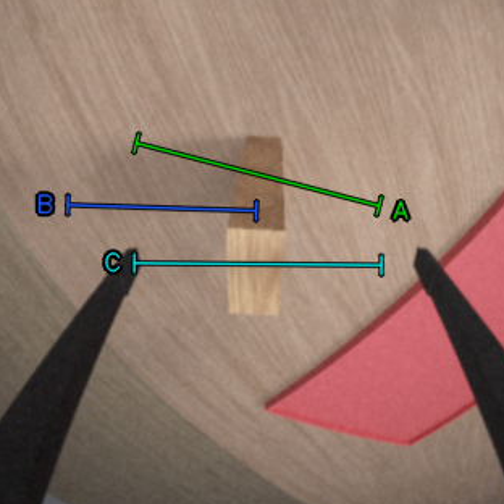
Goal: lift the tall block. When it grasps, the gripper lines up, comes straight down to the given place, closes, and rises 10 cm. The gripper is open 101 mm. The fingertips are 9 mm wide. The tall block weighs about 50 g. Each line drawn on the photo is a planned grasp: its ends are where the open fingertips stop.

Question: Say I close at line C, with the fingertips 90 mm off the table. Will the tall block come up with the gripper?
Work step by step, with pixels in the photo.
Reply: Open fingertips: (134, 263) and (381, 265)
Way in: clear.
The fingers overlap it by 7 mm from their tips.
Width at the pads: 20 mm
Once gripped, the pads press on it head-on.
Weight: about 50 g
Center of mass: (259, 211), 2 mm horizontally from the middle of where it's gripped
The pads can hold that.
Answer: Yes
